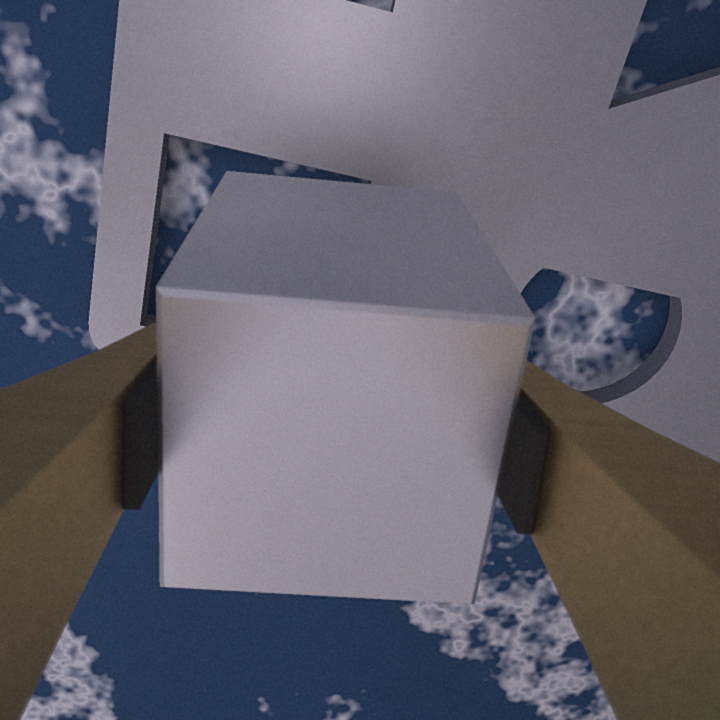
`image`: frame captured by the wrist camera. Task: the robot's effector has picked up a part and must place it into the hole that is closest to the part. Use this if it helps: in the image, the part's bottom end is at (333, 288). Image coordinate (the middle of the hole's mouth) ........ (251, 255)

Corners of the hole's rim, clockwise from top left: (164, 133), (371, 180), (327, 362), (139, 325)
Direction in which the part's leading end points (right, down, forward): [-0.03, -0.42, 0.91]
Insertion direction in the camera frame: [-0.03, -0.42, 0.91]
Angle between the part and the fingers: 10 deg
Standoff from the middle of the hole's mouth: 17.8 mm
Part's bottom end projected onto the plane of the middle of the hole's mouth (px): (333, 255)
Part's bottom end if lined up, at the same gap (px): (240, 289)
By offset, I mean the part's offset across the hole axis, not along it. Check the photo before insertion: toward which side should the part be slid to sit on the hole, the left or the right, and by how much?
The left, 15.0 mm
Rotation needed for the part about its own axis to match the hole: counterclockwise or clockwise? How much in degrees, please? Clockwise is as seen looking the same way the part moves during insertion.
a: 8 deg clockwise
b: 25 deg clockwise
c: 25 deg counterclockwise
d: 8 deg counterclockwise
a
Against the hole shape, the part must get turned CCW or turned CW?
CW
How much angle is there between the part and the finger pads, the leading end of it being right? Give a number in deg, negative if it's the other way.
0
